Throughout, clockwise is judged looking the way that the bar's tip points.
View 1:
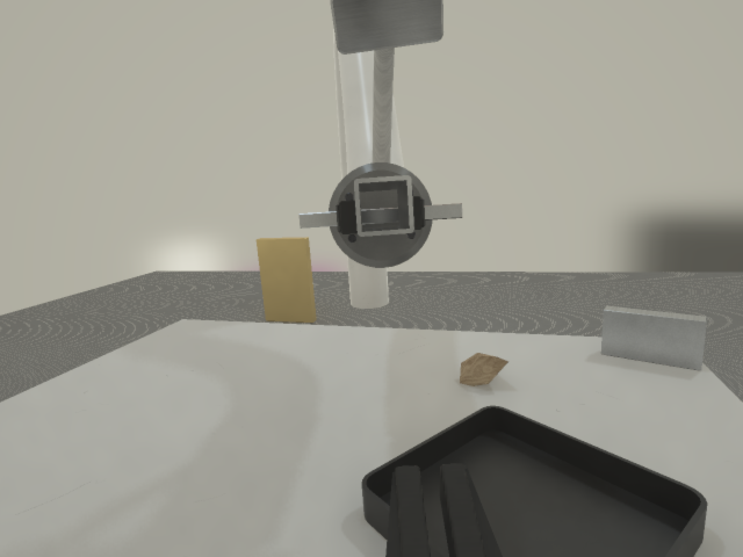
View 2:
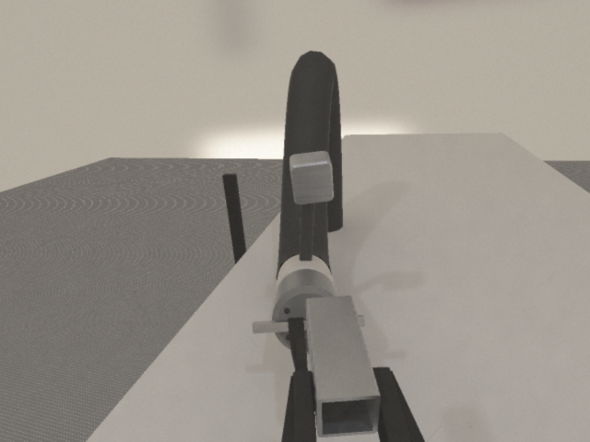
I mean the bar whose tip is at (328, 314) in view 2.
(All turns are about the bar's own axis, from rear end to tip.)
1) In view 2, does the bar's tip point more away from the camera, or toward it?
away

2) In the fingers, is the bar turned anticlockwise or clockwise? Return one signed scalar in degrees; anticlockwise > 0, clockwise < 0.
0
